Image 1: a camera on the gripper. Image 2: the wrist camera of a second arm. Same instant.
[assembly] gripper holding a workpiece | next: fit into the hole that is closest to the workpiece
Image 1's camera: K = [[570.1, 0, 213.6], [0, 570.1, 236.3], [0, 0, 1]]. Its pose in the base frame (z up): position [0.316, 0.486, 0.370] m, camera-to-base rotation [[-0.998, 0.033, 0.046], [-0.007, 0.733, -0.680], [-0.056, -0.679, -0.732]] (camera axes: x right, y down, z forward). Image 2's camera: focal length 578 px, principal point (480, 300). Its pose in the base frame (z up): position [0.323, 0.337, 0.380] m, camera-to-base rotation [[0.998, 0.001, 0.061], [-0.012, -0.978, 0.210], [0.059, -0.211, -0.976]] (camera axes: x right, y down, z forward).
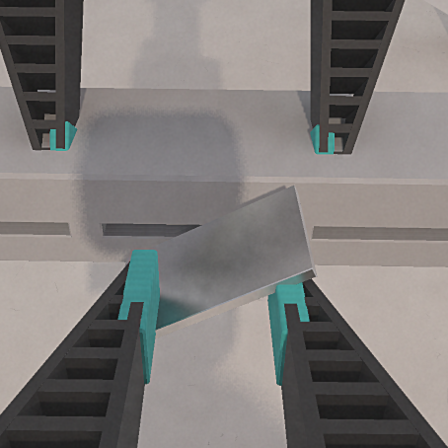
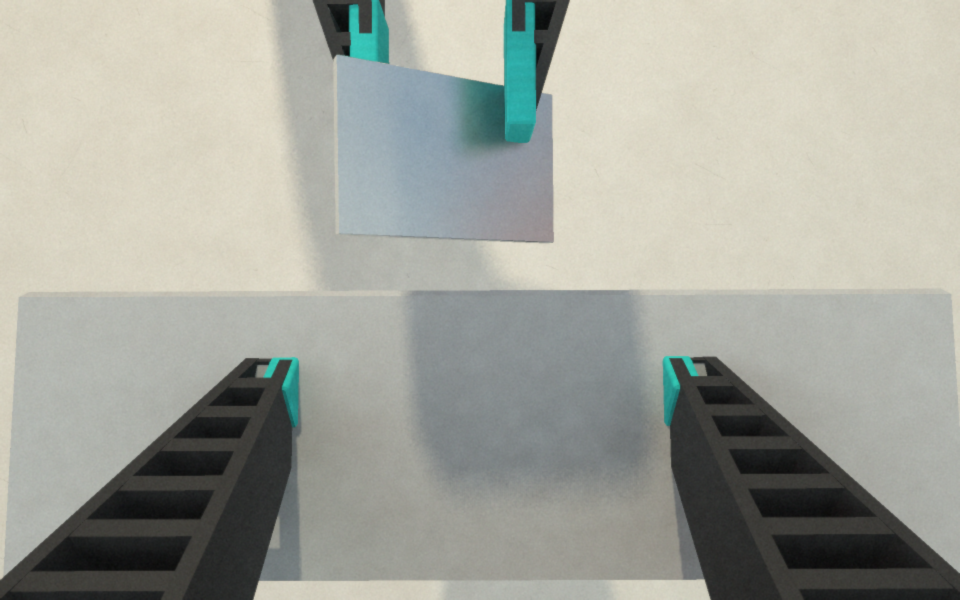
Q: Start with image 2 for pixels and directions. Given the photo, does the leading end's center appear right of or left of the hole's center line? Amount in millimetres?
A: left, 6.1 mm
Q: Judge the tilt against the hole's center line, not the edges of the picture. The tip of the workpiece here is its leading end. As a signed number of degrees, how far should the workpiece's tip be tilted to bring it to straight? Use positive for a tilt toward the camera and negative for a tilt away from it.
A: +5°
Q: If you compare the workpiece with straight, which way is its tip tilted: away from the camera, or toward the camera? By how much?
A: Away from the camera, 5 degrees
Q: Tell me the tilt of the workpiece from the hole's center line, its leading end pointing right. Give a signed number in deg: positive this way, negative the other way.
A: 1
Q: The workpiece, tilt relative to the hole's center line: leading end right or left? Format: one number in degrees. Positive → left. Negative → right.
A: -1
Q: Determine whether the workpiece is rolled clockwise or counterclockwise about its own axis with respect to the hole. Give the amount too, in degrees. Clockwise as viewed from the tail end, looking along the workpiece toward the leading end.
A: counterclockwise, 28°
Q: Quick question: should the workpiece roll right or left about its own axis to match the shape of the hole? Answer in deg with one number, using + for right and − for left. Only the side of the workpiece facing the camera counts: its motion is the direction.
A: -28
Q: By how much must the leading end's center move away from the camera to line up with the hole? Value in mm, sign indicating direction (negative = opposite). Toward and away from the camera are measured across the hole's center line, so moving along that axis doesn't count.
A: 11.6
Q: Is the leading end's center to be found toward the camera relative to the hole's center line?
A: yes
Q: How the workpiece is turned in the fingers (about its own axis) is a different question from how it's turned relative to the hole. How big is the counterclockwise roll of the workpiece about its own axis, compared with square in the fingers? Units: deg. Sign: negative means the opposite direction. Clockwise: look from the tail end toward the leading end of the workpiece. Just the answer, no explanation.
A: 28
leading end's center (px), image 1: (209, 226)
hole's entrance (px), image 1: (190, 231)
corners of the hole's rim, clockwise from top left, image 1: (101, 224), (280, 227), (278, 239), (103, 236)
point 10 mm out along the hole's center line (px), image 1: (189, 253)
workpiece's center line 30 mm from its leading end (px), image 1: (207, 297)
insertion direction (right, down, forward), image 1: [0.02, -0.63, 0.77]
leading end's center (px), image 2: (454, 239)
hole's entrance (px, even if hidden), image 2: (480, 297)
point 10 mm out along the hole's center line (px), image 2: (480, 256)
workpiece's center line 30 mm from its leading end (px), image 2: (452, 104)
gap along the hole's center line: 12.0 mm
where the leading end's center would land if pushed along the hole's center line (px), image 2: (454, 293)
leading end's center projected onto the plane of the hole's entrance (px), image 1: (209, 201)
